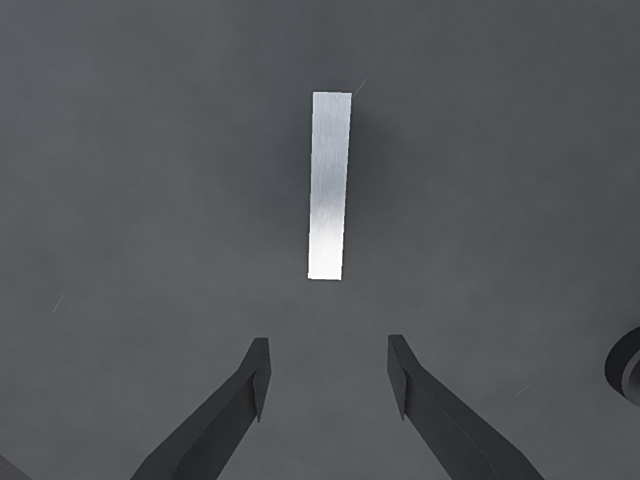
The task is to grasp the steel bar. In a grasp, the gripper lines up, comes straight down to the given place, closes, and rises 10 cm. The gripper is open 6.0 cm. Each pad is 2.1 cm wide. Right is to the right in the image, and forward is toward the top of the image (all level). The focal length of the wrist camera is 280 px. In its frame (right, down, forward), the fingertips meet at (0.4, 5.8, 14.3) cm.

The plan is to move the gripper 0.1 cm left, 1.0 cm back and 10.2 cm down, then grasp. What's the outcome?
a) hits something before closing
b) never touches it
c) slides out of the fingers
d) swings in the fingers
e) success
b
